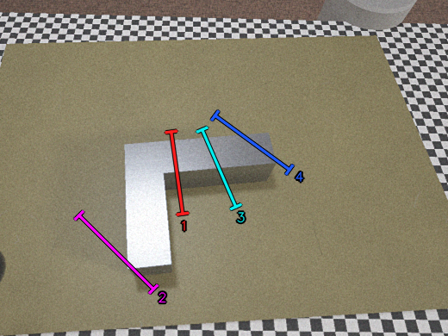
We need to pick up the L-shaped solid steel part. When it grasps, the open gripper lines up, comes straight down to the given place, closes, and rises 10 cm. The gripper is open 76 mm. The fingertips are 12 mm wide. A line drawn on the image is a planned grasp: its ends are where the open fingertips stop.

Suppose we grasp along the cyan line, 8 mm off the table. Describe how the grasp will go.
It swings in the fingers, since they grip too far from its center of mass.
